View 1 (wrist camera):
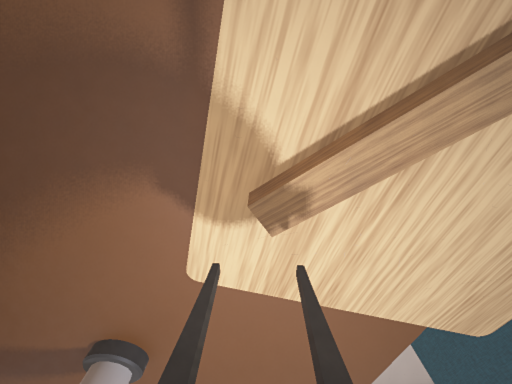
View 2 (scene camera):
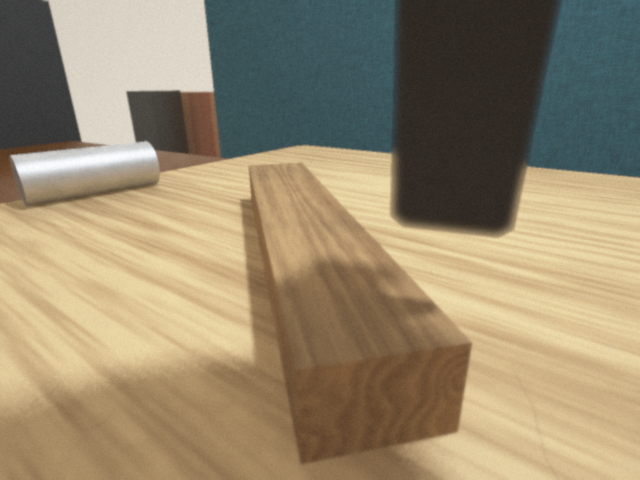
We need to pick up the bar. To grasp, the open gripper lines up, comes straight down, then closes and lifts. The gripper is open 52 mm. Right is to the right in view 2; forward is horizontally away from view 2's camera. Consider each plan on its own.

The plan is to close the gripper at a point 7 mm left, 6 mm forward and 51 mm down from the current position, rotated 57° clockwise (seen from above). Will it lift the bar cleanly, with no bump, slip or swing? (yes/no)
yes

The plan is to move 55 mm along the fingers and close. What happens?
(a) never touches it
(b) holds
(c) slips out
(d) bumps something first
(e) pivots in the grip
d

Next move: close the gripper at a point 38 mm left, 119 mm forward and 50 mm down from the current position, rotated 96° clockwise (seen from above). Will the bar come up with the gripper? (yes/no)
no

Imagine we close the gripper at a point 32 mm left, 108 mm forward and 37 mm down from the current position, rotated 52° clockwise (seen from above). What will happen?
The fingers miss it, and close on air.

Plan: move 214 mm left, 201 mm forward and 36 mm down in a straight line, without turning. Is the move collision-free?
No.
